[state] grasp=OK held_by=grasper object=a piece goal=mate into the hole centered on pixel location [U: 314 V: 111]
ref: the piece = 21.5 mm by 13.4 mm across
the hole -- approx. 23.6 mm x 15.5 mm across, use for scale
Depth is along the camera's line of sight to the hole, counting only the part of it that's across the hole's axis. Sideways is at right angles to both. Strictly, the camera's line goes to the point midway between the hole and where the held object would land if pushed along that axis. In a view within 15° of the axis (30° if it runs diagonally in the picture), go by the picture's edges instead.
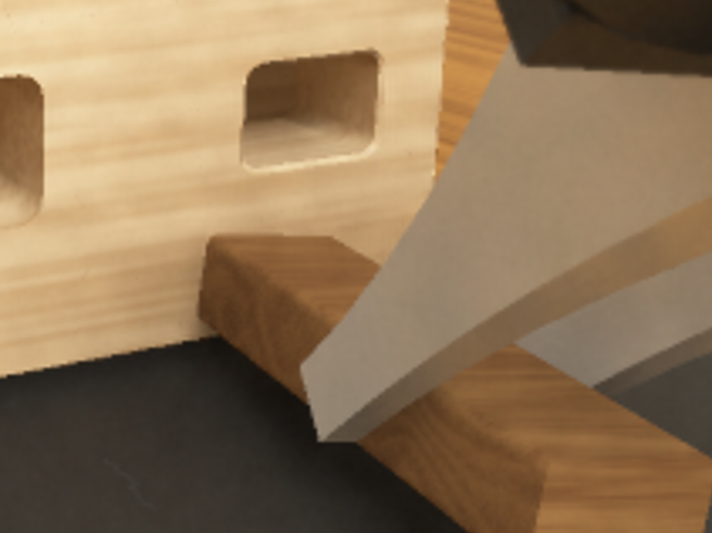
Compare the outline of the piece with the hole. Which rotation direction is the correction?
Counterclockwise

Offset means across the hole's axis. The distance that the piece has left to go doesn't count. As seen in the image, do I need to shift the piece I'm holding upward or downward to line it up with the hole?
upward

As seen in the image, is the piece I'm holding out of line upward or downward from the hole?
downward

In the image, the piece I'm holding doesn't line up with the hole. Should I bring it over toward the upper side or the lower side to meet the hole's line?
upper

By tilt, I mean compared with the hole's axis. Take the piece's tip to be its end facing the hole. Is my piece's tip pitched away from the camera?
Yes.
